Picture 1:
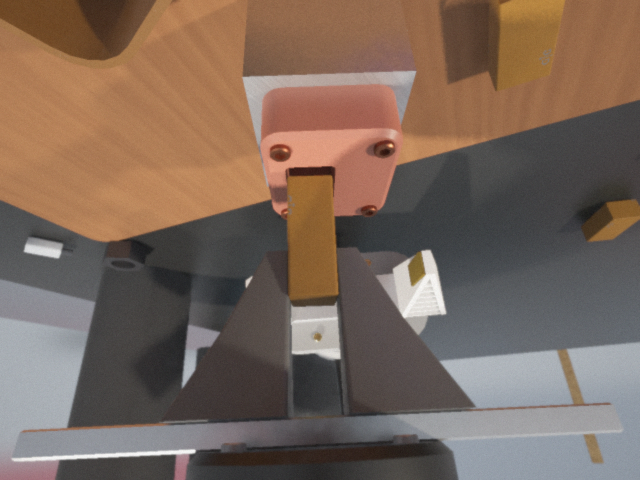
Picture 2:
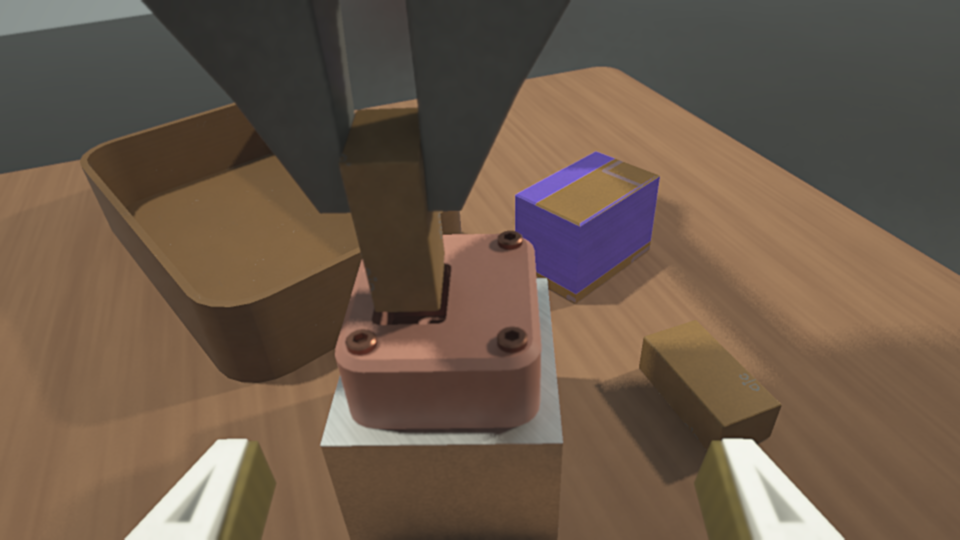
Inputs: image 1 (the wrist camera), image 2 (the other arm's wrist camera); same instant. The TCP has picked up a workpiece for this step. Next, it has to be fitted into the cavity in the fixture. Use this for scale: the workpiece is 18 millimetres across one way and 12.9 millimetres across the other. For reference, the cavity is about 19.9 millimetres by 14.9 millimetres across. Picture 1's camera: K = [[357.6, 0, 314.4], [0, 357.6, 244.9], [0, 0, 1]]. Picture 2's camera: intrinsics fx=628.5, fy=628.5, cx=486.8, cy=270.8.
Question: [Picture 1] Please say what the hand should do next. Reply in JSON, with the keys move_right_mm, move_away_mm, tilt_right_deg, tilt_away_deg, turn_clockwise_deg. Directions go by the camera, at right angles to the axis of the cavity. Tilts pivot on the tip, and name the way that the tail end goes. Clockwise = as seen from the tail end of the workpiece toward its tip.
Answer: {"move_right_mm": 0.3, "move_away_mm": 1.1, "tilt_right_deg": 0, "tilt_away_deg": -6, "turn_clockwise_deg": 0}
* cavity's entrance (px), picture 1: (310, 186)
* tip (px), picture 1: (310, 190)
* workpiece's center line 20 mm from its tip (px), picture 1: (312, 251)
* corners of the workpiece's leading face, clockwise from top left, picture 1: (287, 176), (332, 174), (330, 202), (291, 203)
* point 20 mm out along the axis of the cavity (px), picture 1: (313, 243)
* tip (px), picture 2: (411, 280)
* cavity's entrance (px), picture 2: (413, 292)
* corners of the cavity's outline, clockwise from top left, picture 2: (384, 264), (452, 263), (445, 323), (369, 325)
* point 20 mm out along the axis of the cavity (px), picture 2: (401, 209)
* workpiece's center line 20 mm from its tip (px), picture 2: (397, 202)
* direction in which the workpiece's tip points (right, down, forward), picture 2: [0.05, 0.73, 0.68]
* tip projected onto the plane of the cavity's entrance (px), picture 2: (412, 289)
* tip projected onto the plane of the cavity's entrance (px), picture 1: (310, 184)

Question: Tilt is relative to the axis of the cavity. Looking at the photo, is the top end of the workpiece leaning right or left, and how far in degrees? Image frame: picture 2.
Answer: Left, 2°

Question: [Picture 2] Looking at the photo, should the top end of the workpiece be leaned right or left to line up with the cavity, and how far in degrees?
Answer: Right, 2°
